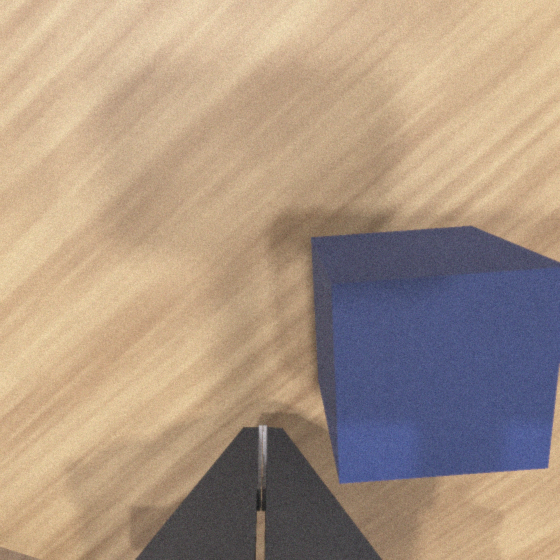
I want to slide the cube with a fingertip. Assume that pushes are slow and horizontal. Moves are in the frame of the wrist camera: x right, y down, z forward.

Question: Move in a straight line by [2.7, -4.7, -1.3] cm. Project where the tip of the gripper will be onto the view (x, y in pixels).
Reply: [377, 249]

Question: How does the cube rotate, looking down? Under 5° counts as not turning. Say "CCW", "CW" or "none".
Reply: CW

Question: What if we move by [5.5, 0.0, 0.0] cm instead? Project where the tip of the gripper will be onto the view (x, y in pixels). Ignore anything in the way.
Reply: [477, 436]

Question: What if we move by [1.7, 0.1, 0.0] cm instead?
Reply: [328, 439]
